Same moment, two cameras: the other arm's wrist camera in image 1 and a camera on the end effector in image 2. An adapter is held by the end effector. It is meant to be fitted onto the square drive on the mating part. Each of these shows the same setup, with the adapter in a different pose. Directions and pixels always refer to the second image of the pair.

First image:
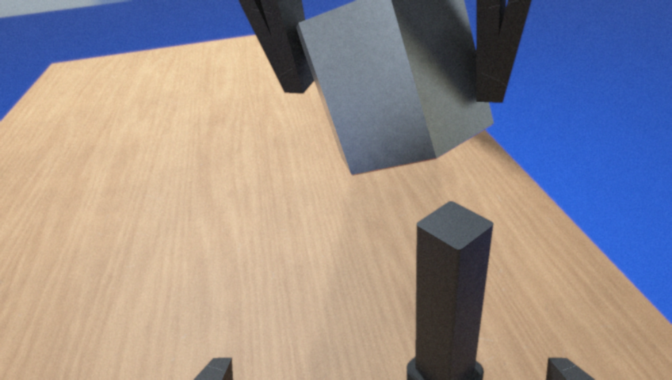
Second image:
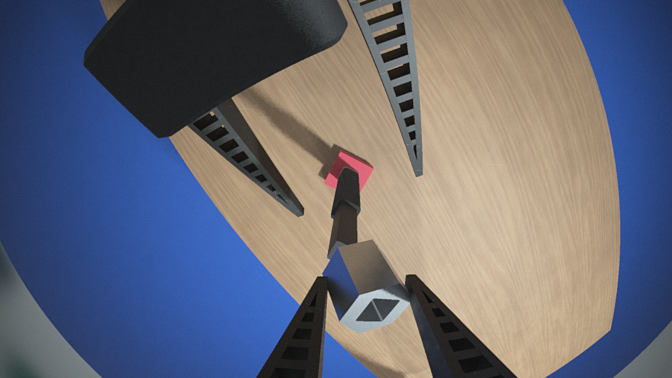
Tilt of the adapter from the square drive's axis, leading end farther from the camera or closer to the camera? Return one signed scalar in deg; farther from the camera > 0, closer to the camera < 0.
-10
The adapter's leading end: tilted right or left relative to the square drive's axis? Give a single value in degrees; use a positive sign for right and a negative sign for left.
-20
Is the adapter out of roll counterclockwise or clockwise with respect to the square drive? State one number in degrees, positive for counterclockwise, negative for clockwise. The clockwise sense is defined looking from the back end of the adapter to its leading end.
1
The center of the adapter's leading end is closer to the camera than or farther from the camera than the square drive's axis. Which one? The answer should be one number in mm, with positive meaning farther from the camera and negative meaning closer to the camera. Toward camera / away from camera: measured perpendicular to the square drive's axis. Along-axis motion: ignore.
-11.8
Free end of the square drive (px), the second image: (342, 254)
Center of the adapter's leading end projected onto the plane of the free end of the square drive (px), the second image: (355, 235)
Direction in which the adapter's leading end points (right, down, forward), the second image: [-0.29, -0.45, 0.85]

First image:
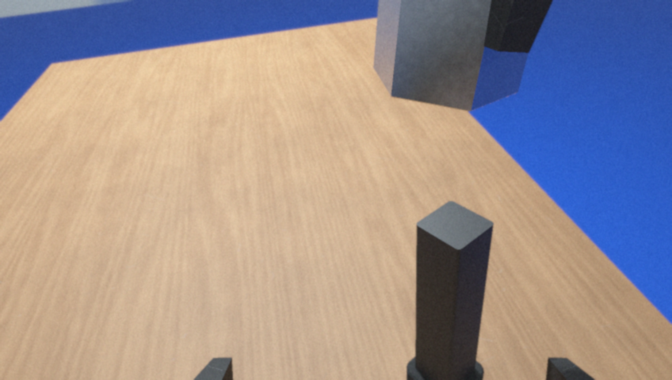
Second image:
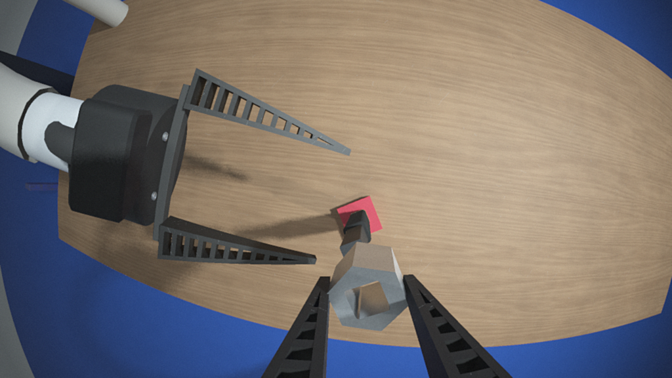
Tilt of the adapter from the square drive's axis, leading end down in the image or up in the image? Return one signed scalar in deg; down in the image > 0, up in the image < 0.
-7
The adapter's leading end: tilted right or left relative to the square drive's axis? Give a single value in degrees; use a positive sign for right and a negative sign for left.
2
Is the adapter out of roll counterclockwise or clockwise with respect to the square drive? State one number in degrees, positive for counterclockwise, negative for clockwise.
0
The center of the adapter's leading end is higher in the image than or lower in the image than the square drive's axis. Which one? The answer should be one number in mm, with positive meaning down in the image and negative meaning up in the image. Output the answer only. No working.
-0.1
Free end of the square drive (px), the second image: (354, 253)
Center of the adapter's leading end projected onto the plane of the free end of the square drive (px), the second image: (368, 253)
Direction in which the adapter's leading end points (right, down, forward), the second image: [0.12, -0.12, 0.99]

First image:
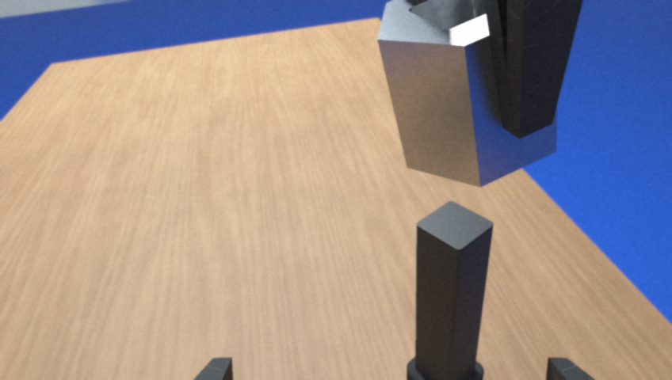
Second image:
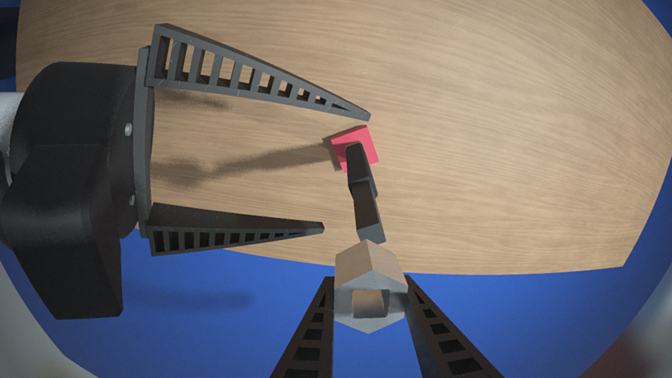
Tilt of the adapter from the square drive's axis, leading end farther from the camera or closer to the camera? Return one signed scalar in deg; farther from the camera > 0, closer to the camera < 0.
11
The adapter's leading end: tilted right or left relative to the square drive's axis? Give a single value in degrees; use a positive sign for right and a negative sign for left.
-2
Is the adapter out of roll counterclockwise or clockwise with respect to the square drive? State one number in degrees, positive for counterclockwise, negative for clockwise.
-21
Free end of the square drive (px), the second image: (371, 236)
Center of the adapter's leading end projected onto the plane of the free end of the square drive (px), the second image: (361, 236)
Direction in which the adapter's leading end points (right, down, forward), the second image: [0.00, -0.22, 0.98]

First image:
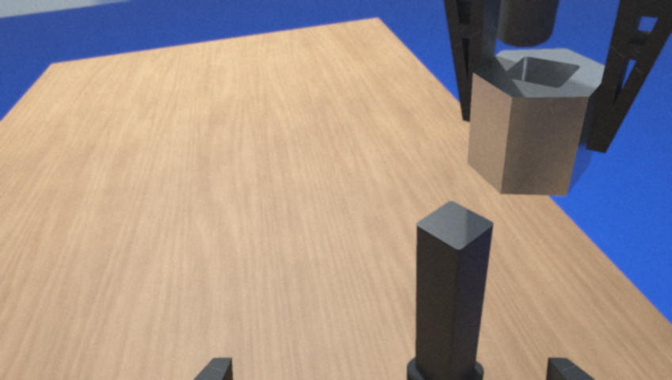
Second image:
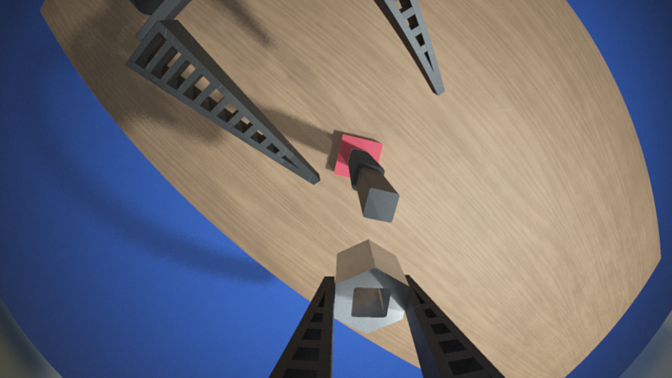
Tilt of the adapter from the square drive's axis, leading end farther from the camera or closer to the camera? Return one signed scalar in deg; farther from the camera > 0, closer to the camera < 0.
2
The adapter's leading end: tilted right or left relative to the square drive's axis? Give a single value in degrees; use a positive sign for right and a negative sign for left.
-1
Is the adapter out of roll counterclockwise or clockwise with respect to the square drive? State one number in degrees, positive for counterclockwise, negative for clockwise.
9
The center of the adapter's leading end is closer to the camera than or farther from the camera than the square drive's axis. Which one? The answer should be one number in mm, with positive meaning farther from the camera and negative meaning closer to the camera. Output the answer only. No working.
26.1
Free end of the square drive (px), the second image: (381, 205)
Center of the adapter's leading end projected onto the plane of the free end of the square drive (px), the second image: (364, 267)
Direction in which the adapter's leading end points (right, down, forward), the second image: [0.00, -0.18, 0.98]
